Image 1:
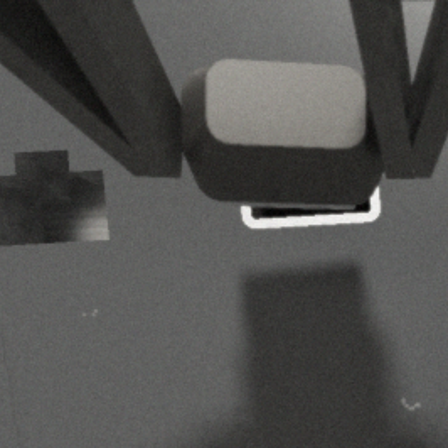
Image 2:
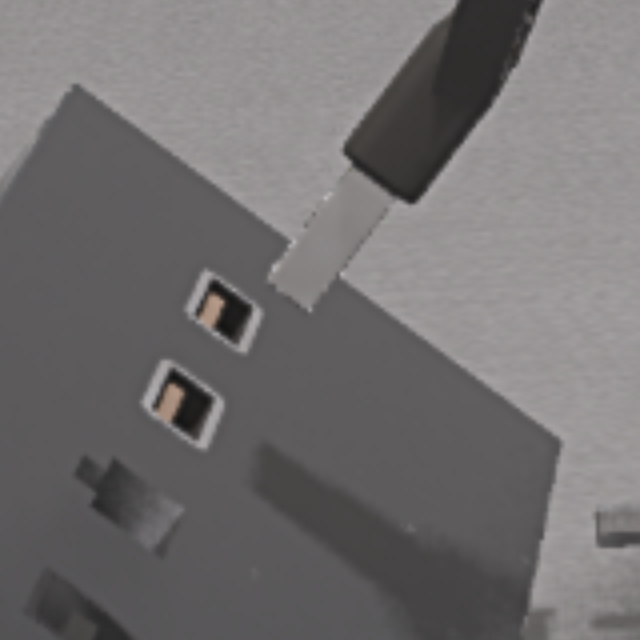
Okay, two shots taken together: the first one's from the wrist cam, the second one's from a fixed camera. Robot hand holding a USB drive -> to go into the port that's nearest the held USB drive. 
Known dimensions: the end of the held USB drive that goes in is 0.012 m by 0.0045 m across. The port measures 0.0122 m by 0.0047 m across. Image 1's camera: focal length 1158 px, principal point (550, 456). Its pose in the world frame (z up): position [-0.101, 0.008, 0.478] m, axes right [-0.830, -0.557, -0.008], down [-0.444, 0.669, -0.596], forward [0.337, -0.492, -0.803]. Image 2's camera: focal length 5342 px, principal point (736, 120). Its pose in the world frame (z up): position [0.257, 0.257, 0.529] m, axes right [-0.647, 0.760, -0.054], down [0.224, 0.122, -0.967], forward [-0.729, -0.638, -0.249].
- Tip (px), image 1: (287, 183)
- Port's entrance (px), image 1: (309, 192)
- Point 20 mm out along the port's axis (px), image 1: (271, 155)
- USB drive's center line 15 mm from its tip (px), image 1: (287, 149)
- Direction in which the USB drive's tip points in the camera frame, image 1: [-0.22, -0.05, 0.97]
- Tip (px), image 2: (291, 290)
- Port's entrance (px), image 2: (183, 404)
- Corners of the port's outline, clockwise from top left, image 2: (170, 365), (216, 398), (197, 444), (150, 409)
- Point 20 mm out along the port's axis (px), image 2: (327, 219)
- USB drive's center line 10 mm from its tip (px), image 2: (364, 193)
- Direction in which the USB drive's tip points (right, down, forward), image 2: [-0.60, 0.80, 0.05]
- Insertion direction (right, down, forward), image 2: [-0.61, 0.76, 0.22]
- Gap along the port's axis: 13.3 mm
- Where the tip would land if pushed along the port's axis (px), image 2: (195, 412)
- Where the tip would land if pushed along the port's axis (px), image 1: (311, 205)

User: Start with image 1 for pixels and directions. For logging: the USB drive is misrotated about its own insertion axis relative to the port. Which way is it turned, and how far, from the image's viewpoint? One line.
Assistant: clockwise 4 degrees

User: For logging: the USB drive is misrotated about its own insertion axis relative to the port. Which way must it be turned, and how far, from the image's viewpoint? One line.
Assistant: counterclockwise 4 degrees

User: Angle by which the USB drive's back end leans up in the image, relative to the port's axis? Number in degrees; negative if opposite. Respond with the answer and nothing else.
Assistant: 1

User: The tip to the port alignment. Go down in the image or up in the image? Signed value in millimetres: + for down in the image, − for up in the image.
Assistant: -1.2

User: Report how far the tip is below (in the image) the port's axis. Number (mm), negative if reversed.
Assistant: 1.2

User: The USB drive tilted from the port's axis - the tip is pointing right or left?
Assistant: Left

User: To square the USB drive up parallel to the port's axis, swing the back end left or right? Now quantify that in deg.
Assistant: 10° left
